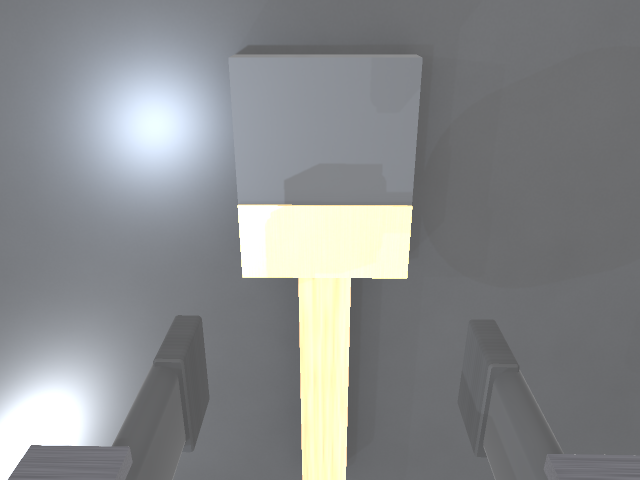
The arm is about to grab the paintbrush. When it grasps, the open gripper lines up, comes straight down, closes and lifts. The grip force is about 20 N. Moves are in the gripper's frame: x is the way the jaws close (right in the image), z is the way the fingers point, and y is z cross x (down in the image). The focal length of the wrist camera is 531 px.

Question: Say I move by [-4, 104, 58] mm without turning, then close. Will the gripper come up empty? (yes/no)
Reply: no

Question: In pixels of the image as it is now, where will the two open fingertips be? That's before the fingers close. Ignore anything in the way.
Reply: [243, 475] and [393, 478]
